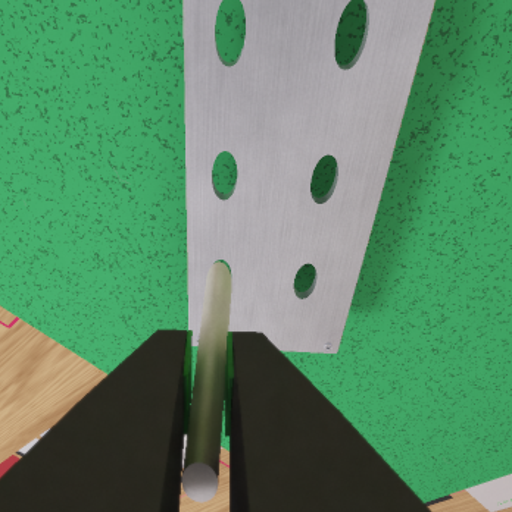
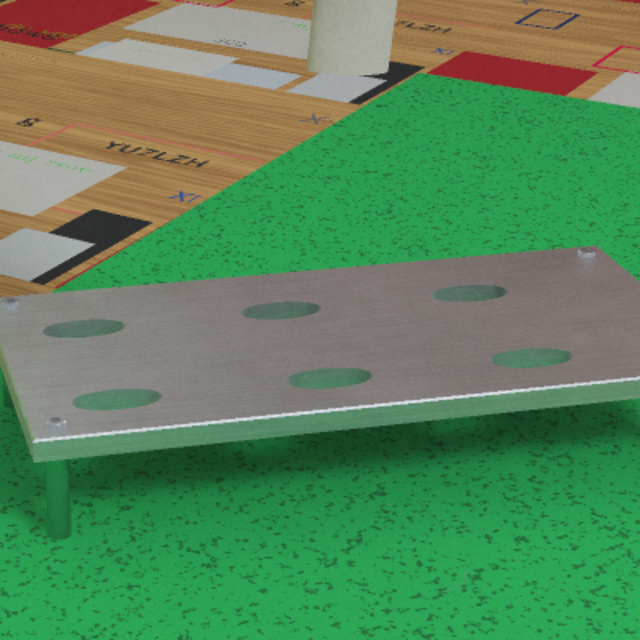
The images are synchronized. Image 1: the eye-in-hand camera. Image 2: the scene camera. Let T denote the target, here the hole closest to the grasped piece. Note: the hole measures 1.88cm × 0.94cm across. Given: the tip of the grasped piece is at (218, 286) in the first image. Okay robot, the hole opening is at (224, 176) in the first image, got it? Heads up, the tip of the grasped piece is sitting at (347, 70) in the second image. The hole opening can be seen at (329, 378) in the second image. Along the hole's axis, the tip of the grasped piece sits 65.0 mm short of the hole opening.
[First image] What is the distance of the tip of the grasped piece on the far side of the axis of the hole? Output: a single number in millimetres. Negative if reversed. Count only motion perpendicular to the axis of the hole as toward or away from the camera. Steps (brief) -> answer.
The first image: tip at (218, 286), hole at (224, 176)
The second image: tip at (347, 70), hole at (329, 378)
Let g be the gap along the axis, d the offset away from the first image's camera, and s the offset to the right in the first image
s ≈ 1.0 mm
In the first image it looks 28.2 mm out along the axis: 0.42 g + 0.91 d - 0.01 s = 28.2
In the second image it looks 59.1 mm out along the axis: 0.9 g + 0.12 d + 0.41 s = 59.1
Solving: g = 65.1 mm, d = 1.0 mm
So: 1.0
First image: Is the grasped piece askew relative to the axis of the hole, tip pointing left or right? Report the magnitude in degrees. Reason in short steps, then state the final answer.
Tip at (218, 286)
50 mm back along its center line: (203, 447)
If it were straight, that would be at (207, 438)
The difference has a component of 2.9 px left
At about 4.97 px/mm, that's 2.9 / 4.97 = 0.6 mm
Its tail end leans asin(0.6 / 50) = 1° that way, so its tip points right
So: 1 deg right
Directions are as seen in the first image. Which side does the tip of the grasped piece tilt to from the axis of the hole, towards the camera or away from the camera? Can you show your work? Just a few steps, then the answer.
If it were straight, the grasped piece would be seen about 37° from end-on
It's seen about 41° from end-on
Its tail end leans 41 - 37 = 4° away from the camera, so its tip points towards the camera
So: towards
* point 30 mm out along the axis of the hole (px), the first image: (220, 218)
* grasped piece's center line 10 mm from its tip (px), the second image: (353, 17)
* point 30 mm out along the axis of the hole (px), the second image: (336, 243)
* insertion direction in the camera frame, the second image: [0.00, 0.87, 0.49]
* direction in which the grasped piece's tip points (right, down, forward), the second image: [-0.07, 0.87, 0.49]
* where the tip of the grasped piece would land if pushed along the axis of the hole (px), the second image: (331, 375)
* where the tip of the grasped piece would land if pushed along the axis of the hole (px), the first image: (227, 178)
